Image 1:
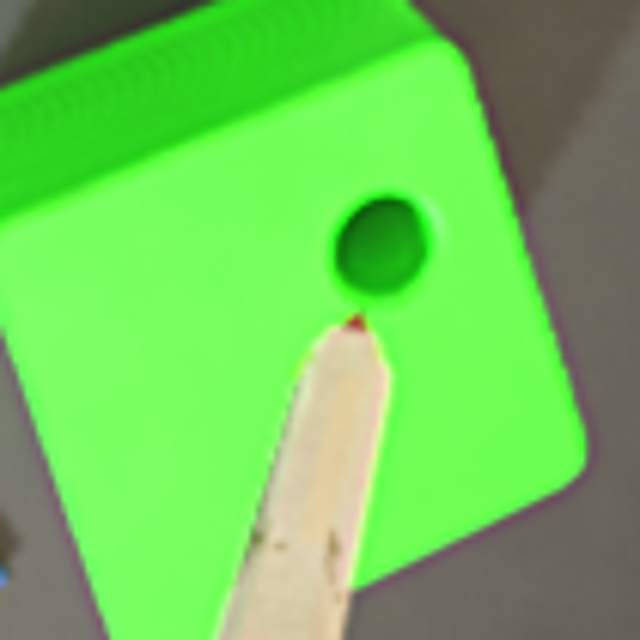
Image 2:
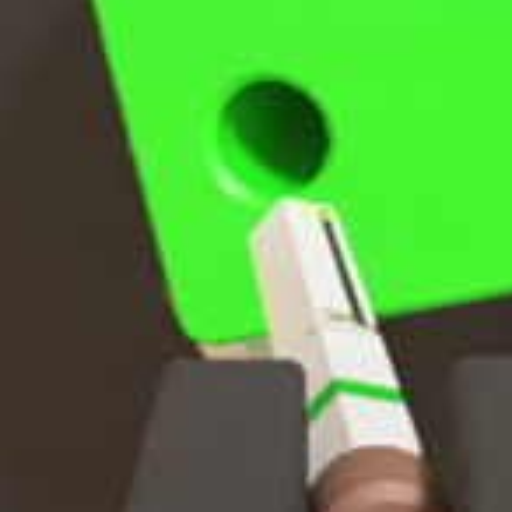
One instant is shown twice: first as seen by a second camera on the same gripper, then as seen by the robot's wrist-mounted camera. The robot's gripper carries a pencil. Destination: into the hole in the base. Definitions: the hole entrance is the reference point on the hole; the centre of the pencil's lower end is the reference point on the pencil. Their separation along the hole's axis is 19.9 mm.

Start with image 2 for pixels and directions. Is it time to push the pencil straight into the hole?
Not yet. Tilt the pencil's back end 21° to the left, pivoting on its leading end. Move the pencil 8 mm to the left and 2 mm toward the top of the picture. Then slide it straight in.
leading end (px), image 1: [360, 313]
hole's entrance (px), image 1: [386, 248]
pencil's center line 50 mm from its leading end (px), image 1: [289, 591]
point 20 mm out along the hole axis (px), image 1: [436, 321]
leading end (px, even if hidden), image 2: [288, 211]
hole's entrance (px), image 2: [268, 140]
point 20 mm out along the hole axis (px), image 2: [206, 181]
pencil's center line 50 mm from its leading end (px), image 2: [336, 374]
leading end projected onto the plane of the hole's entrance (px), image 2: [344, 168]
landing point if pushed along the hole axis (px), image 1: [316, 240]
